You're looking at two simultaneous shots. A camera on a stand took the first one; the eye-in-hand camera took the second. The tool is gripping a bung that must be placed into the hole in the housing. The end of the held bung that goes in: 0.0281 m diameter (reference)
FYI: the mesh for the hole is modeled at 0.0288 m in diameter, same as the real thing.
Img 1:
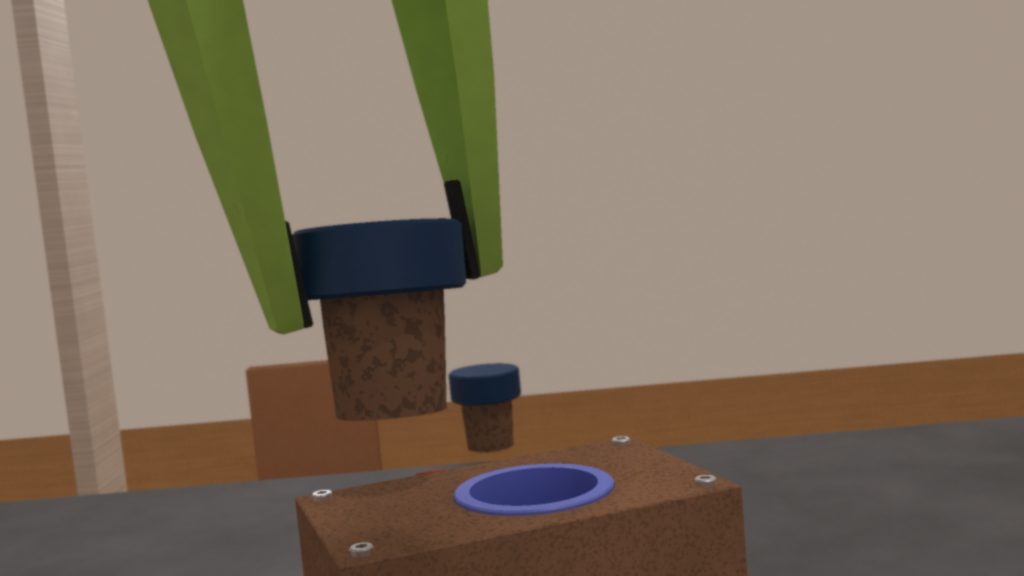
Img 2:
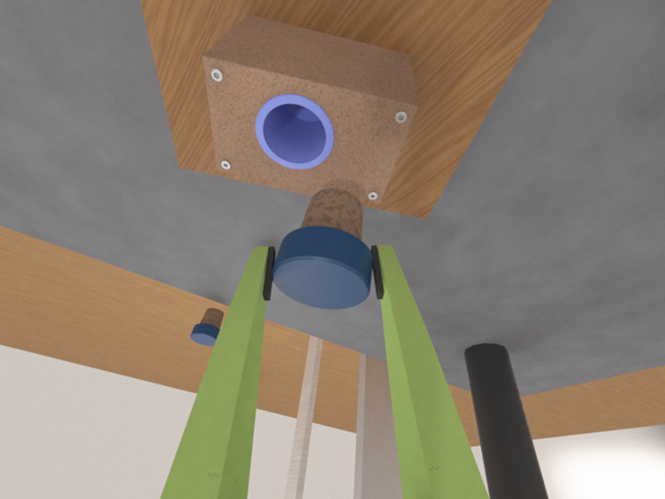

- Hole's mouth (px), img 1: (533, 485)
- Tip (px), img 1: (391, 412)
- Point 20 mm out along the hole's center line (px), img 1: (525, 397)
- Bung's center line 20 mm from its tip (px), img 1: (384, 326)
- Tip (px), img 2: (336, 208)
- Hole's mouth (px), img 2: (294, 135)
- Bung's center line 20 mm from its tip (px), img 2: (329, 241)
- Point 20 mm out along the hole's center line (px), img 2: (285, 160)
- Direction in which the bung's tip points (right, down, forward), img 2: [0.15, -0.79, 0.59]
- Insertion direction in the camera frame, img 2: [0.10, -0.75, 0.65]
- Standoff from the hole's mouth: 16.5 mm
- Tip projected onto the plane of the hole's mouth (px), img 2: (339, 186)
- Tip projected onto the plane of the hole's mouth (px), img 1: (398, 481)
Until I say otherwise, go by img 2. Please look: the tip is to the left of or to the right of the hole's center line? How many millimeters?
26.3 mm right
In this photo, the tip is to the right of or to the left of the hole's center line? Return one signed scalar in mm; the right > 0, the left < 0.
26.3
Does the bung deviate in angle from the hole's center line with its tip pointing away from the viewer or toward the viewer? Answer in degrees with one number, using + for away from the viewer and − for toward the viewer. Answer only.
-5
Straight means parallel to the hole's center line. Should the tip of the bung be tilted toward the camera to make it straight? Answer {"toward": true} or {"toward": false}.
{"toward": false}
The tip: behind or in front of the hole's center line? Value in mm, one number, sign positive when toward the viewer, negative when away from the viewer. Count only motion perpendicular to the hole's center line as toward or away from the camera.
-21.3
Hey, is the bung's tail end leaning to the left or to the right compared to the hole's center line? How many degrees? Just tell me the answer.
2 degrees left
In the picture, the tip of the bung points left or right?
right
